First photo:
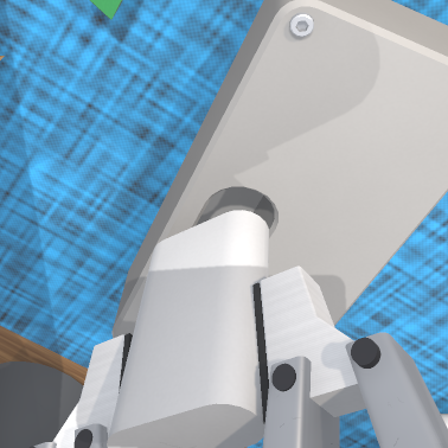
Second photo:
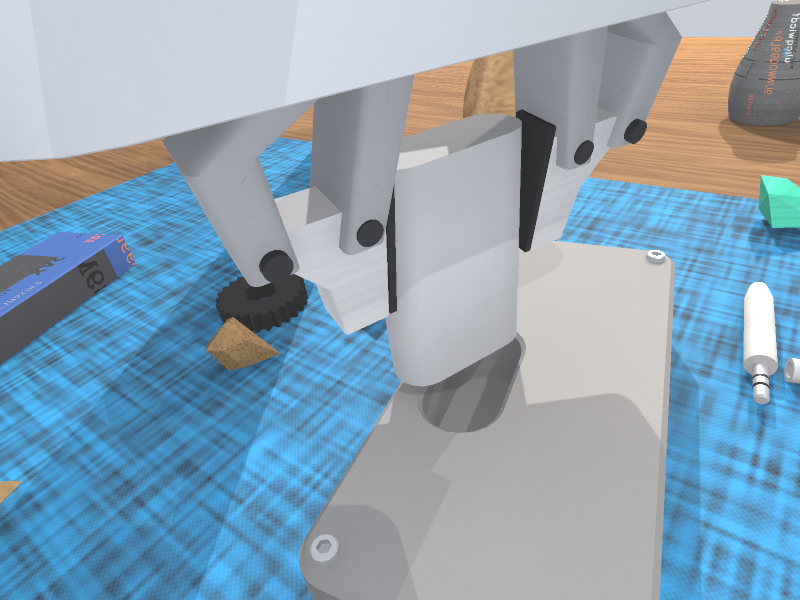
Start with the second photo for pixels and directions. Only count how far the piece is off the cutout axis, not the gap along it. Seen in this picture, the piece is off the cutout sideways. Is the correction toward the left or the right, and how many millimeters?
Toward the right, 3.9 mm
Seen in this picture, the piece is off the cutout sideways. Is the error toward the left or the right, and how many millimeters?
Toward the left, 3.9 mm
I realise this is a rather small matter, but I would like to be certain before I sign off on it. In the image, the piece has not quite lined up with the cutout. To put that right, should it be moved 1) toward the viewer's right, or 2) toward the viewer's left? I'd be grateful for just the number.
1
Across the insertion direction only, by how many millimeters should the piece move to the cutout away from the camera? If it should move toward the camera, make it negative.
-3.2 mm
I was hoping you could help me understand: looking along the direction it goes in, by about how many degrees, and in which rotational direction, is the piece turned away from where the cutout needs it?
33° clockwise
